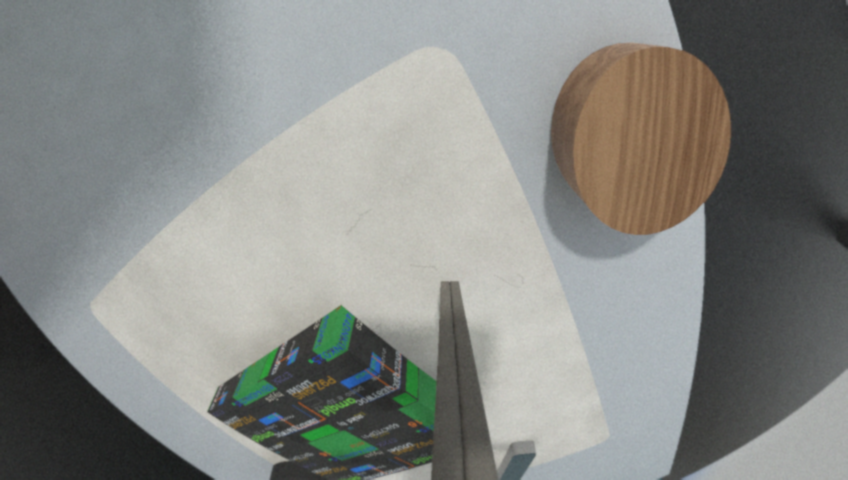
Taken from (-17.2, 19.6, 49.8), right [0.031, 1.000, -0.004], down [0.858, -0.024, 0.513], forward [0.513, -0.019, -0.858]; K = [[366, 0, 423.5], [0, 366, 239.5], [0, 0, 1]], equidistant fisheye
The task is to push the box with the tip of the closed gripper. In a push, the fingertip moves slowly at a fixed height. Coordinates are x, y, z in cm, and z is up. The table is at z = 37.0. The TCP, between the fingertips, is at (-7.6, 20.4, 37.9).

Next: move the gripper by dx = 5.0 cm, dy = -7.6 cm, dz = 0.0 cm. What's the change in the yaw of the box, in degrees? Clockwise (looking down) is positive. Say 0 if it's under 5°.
-21
